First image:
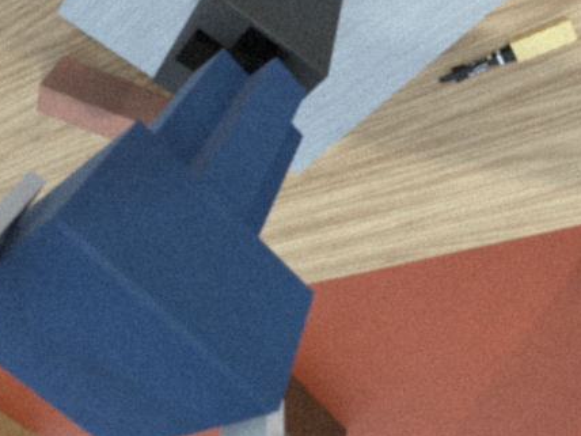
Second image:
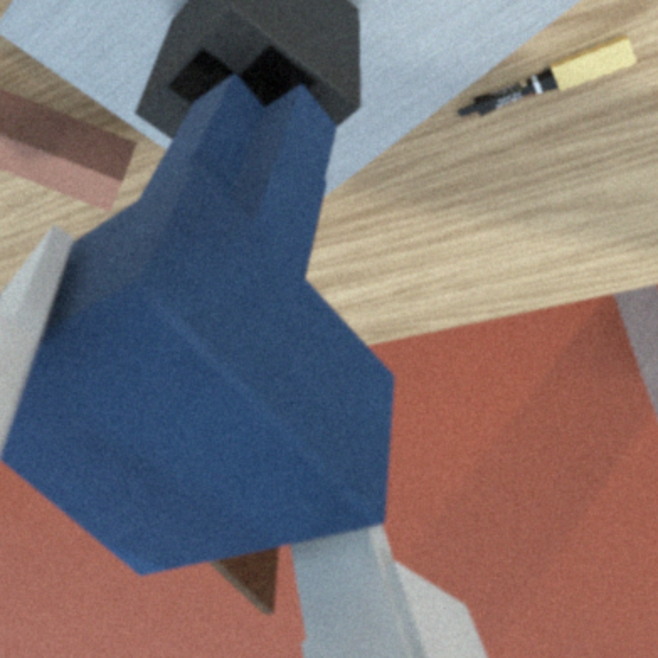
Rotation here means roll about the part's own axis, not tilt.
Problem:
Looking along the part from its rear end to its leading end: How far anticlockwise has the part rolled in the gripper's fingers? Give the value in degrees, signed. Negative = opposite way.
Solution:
-11

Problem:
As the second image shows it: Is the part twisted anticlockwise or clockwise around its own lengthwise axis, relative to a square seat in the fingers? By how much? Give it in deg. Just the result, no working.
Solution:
11° clockwise

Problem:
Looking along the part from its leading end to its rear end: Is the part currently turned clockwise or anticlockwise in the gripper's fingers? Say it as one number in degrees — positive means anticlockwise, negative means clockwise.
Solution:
+11

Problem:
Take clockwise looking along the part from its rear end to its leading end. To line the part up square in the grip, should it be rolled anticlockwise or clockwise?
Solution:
Anticlockwise

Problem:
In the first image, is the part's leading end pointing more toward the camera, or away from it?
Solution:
Away
